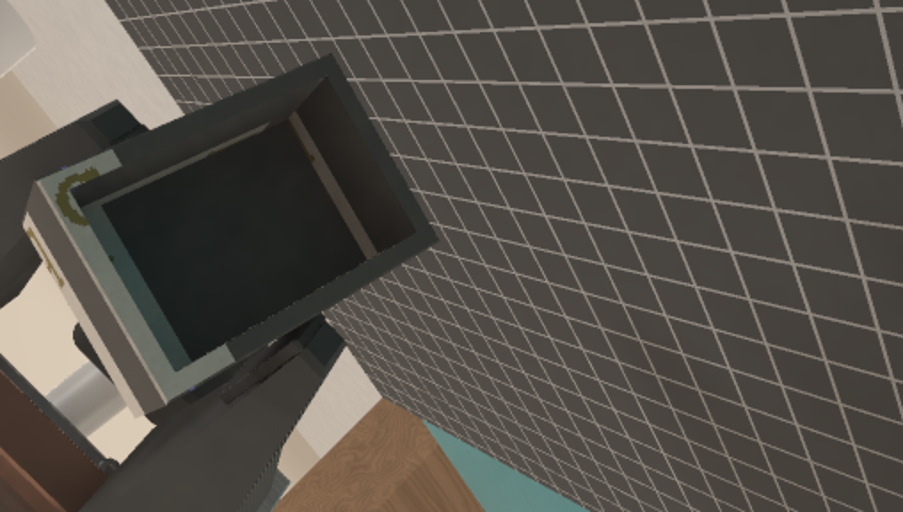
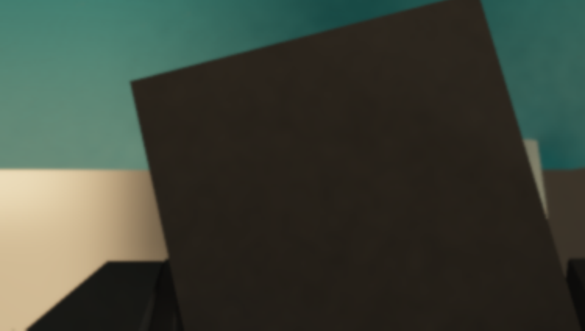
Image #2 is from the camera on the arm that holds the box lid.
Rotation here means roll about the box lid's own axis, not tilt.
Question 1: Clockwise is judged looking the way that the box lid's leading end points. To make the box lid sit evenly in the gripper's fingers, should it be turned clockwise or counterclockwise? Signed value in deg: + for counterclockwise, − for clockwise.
-14
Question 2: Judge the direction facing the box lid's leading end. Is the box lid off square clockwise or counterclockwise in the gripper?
Clockwise
